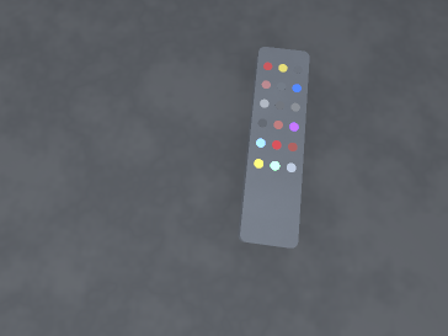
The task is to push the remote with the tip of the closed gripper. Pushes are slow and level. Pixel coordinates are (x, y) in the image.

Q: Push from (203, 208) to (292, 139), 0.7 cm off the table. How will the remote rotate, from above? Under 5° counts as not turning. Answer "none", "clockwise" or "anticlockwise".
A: anticlockwise
